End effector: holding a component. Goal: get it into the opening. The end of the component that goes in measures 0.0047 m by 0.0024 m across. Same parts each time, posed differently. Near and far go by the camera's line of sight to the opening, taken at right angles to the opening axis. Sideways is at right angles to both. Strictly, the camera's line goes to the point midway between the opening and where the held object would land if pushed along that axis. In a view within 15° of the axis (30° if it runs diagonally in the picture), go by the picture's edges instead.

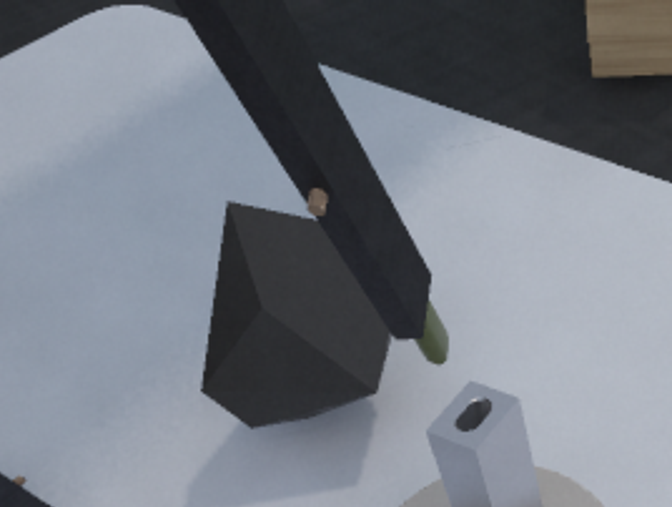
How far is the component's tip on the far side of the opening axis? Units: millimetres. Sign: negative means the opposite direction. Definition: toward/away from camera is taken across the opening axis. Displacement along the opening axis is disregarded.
0
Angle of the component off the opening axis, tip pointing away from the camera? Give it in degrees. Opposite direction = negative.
+8
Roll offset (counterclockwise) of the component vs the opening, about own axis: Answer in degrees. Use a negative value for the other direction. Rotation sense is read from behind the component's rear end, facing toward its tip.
+26
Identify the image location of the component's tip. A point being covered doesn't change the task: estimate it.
(440, 352)
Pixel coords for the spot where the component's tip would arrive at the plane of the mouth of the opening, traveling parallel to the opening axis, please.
(460, 417)
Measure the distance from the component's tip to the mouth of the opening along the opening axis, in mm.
10

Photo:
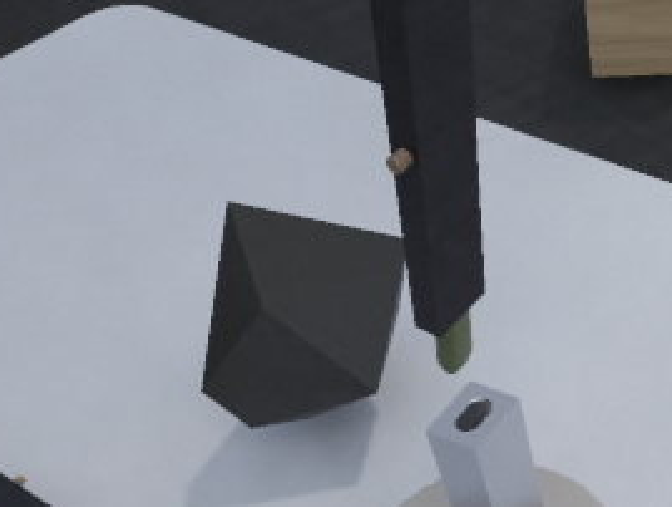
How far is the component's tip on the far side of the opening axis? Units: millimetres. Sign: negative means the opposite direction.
-3
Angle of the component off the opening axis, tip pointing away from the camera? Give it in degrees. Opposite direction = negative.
+4
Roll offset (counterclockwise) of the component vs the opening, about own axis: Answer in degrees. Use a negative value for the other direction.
0
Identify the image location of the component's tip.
(456, 363)
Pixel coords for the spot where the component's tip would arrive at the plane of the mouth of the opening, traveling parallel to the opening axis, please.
(475, 434)
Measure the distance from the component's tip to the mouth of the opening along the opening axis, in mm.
11

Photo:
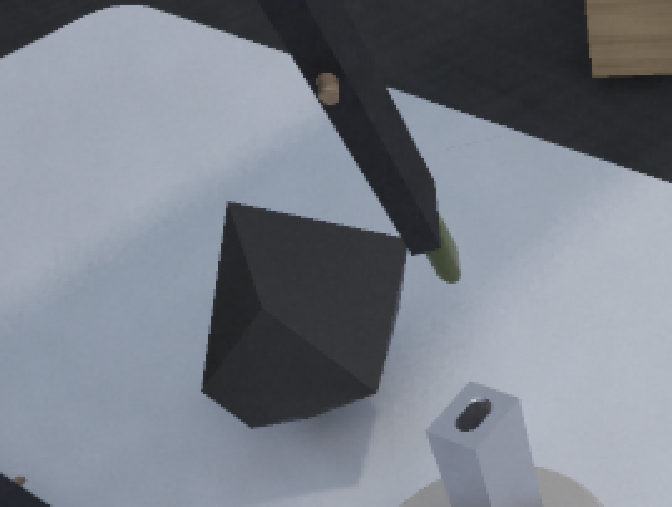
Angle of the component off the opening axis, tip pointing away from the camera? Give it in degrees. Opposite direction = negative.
+11
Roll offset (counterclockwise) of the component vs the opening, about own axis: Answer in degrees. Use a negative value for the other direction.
+36
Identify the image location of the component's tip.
(452, 269)
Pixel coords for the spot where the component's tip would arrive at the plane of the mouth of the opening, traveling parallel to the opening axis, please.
(488, 411)
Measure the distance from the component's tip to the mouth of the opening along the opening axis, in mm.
20

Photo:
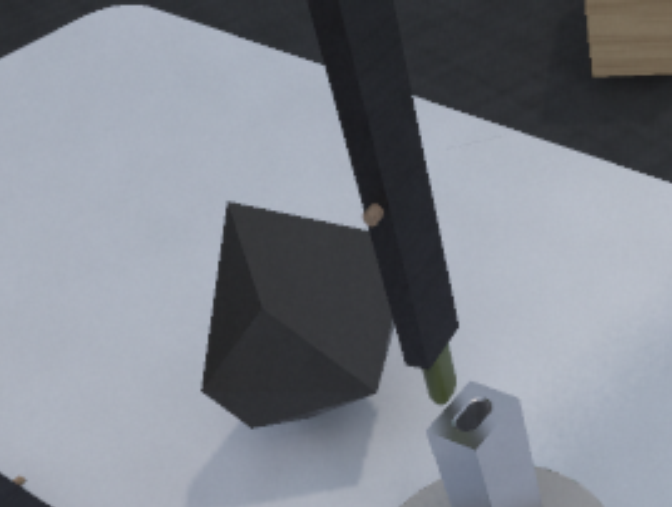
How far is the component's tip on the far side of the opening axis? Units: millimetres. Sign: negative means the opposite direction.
+3
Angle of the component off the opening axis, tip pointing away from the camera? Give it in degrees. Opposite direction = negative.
-3
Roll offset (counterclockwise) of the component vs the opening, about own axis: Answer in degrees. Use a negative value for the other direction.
+11
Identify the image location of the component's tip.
(444, 395)
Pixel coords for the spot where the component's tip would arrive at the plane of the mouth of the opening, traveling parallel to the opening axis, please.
(447, 403)
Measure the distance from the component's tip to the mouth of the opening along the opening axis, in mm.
1

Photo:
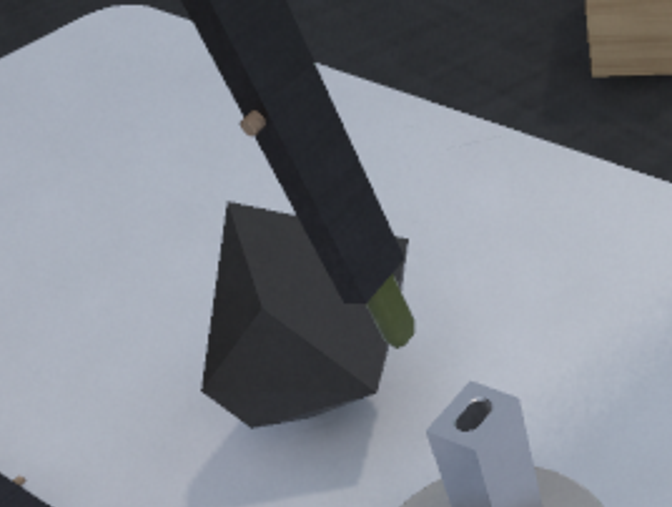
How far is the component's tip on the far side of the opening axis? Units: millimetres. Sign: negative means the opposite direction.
+3
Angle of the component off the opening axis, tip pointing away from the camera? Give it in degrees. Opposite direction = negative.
-9
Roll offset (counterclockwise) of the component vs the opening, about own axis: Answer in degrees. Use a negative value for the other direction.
+8
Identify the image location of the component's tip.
(404, 338)
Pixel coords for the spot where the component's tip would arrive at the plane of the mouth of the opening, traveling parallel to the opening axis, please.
(427, 410)
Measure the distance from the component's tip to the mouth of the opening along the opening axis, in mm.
11

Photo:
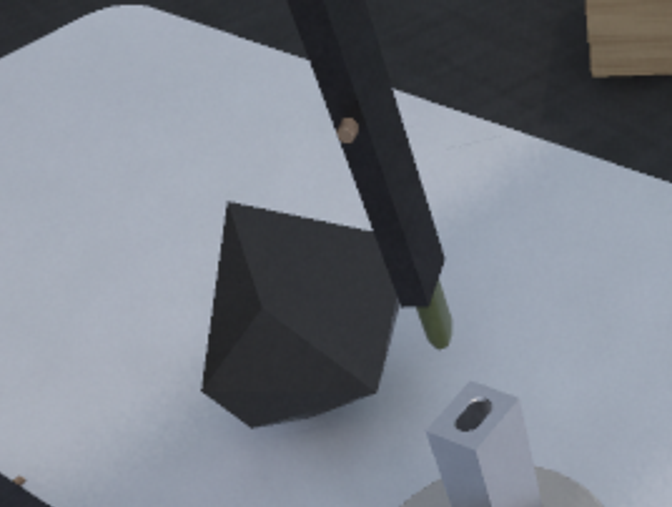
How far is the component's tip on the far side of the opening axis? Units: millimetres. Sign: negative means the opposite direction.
+1
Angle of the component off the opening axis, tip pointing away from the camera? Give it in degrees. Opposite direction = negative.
-2
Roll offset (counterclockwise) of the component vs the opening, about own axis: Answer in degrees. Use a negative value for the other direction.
+24
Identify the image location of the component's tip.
(443, 339)
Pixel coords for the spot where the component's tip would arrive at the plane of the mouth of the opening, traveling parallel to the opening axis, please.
(463, 410)
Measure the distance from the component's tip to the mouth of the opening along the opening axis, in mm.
11

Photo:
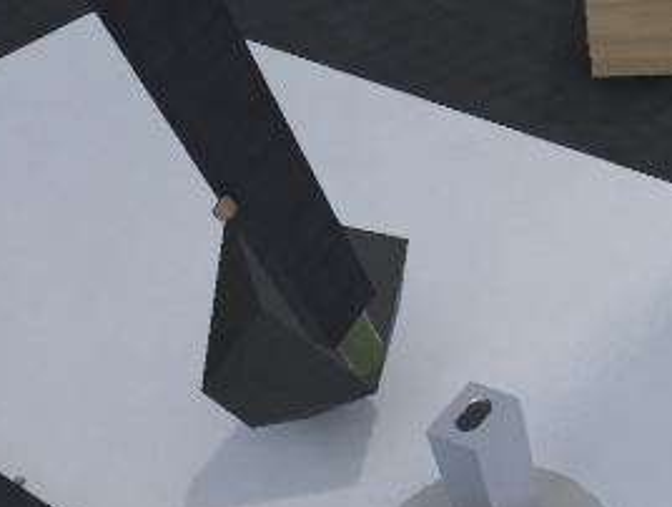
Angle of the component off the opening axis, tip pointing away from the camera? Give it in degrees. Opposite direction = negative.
+8
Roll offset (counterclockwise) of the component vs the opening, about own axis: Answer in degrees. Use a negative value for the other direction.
+1
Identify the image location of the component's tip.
(370, 362)
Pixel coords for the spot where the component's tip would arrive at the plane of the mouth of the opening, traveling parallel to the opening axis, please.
(391, 418)
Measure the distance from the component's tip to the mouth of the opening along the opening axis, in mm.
9

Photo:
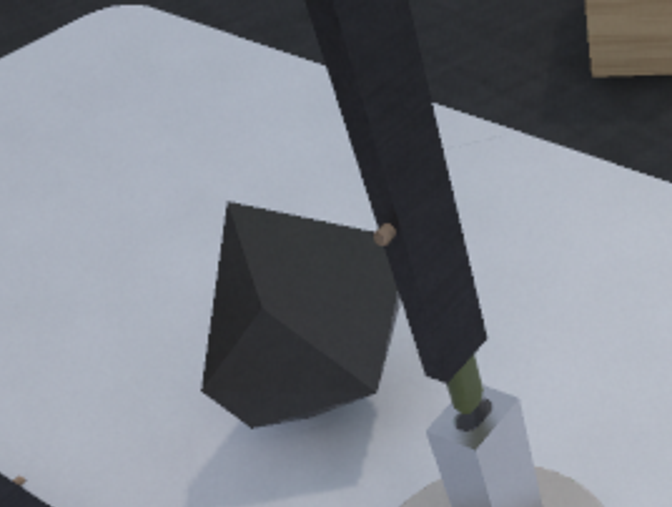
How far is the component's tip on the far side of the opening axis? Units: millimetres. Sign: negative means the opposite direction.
0
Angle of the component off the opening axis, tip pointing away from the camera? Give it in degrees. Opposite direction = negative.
0
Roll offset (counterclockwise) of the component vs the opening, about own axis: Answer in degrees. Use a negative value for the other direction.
0
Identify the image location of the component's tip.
(470, 404)
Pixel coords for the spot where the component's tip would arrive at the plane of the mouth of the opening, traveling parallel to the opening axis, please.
(472, 414)
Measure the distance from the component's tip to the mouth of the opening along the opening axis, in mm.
2
